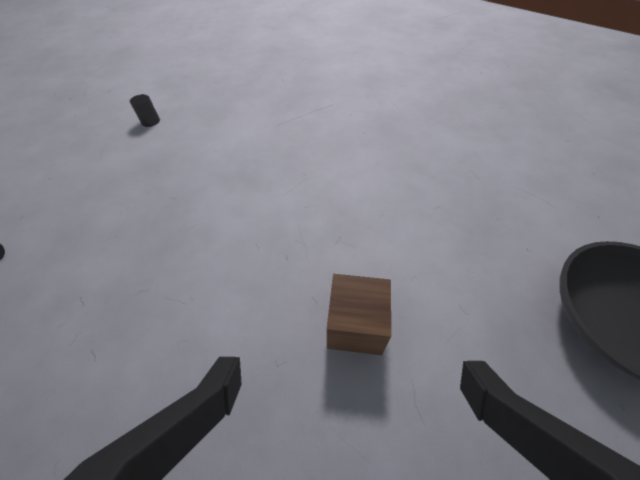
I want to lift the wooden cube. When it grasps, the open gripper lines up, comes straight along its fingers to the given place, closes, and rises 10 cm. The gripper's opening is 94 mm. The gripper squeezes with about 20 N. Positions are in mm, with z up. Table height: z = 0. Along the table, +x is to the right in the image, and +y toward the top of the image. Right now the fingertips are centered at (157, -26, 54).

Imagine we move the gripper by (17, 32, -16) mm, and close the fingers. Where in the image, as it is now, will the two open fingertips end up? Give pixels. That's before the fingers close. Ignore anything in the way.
(288, 315) and (467, 317)

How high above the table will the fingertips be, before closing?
37 mm

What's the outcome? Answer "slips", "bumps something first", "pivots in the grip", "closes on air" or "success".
success

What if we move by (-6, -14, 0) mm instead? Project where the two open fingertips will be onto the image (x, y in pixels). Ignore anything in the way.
(222, 406) and (455, 411)

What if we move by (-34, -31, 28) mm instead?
(94, 455) and (407, 463)

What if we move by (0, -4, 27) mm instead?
(222, 363) and (491, 368)
